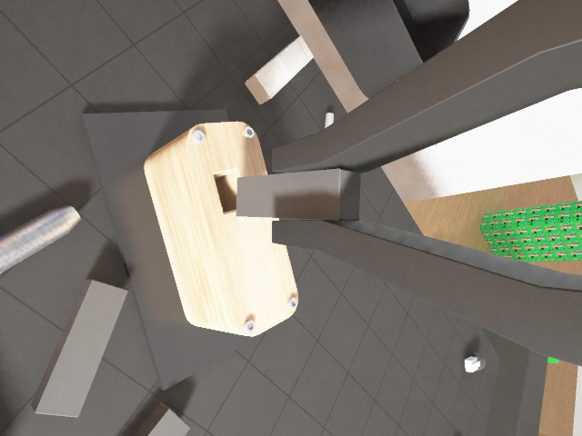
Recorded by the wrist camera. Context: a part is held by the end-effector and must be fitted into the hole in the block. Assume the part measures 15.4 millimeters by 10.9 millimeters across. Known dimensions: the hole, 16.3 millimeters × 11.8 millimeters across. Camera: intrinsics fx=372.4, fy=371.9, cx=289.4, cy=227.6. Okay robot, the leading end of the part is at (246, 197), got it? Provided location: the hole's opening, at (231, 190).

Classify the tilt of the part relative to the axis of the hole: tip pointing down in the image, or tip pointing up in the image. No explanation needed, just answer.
up
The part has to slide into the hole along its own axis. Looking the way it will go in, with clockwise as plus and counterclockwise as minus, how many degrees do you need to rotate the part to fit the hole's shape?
-13.8°
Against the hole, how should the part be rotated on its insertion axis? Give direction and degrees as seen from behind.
Anticlockwise 13.8°
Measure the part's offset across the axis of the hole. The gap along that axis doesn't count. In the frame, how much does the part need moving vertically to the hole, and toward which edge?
4.6 mm, toward the top edge
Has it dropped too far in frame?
Yes
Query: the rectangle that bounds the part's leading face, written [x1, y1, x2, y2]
[235, 177, 257, 216]
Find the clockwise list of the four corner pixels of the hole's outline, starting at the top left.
(214, 173), (237, 170), (247, 206), (224, 212)
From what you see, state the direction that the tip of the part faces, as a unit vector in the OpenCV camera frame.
[-0.70, -0.04, 0.71]
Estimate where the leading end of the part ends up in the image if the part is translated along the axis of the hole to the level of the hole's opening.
(234, 201)
